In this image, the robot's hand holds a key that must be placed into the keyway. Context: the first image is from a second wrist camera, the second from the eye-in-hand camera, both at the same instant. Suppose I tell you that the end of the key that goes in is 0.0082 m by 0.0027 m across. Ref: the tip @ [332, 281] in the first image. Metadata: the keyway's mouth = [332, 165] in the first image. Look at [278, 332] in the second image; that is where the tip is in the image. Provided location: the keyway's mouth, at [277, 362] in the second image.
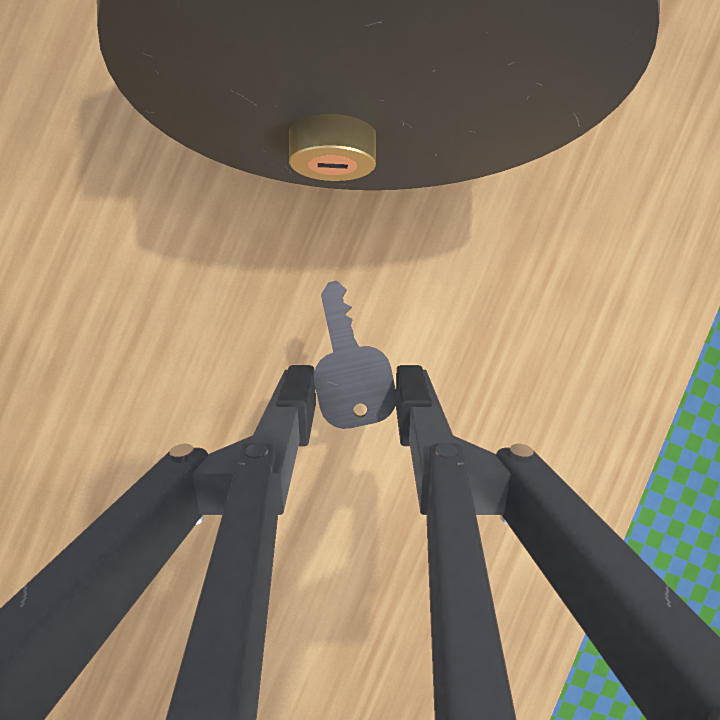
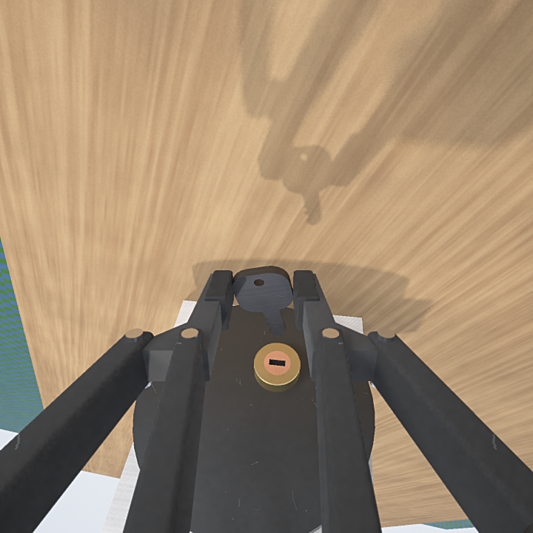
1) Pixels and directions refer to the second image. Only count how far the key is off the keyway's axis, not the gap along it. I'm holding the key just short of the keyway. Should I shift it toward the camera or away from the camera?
I should shift it away from the camera.
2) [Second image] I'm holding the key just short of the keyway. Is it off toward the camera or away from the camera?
It's off toward the camera.
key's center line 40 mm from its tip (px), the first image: [362, 417]
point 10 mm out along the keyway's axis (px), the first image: [332, 200]
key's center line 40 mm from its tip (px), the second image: [257, 274]
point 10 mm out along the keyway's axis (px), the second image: [277, 353]
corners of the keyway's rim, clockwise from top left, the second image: [269, 359], [285, 360], [285, 366], [268, 364]
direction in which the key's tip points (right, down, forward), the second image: [0.21, 0.66, 0.72]
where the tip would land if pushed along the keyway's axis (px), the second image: [276, 367]
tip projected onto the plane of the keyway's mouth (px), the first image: [332, 161]
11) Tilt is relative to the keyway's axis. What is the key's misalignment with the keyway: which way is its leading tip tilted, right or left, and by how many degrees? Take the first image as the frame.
Left, 12 degrees
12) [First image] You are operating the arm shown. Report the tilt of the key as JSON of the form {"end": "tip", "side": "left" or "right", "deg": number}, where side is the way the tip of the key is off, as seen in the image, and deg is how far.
{"end": "tip", "side": "left", "deg": 12}
